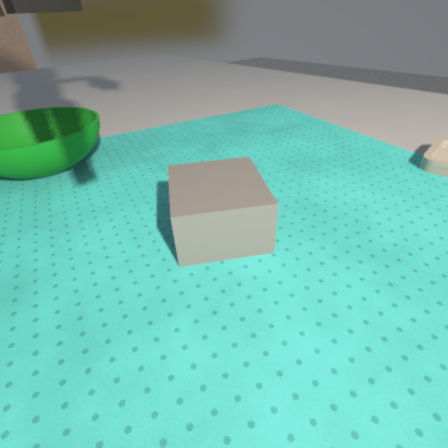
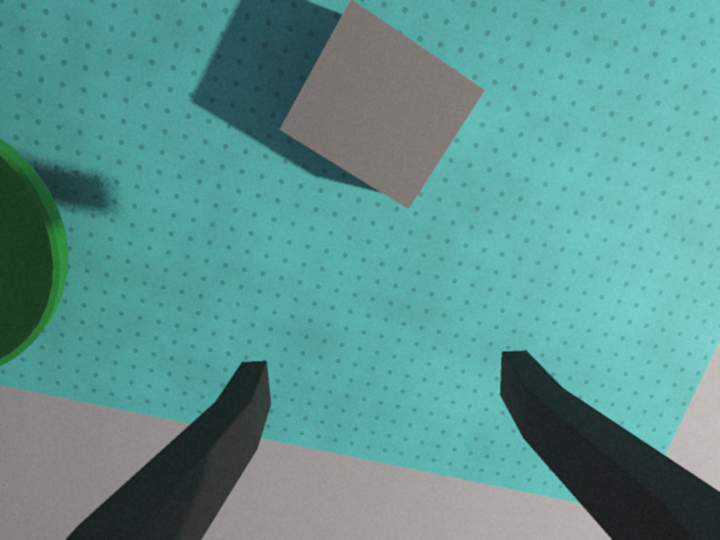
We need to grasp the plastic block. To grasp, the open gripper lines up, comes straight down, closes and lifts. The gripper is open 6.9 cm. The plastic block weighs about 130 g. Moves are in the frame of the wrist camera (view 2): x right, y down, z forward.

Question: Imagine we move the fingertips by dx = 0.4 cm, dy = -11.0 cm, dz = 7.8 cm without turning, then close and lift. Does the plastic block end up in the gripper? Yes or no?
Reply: No

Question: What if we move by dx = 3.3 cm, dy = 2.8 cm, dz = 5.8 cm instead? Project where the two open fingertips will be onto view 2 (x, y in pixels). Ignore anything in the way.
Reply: (375, 418) and (542, 411)

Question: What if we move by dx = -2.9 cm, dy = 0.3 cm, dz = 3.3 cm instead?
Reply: (206, 370) and (395, 363)

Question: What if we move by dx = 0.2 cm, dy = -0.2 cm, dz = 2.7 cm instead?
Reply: (288, 360) and (483, 352)

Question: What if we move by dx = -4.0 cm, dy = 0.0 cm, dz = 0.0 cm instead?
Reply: (135, 383) and (366, 374)

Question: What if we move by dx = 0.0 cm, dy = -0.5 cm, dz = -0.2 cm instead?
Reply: (268, 369) and (502, 359)

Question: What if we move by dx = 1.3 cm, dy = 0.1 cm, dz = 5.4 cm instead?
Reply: (324, 355) and (494, 348)

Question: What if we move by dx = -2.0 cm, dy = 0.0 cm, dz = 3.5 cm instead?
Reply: (233, 361) and (420, 354)

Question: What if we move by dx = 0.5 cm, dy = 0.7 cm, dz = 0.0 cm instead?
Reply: (286, 407) and (517, 397)
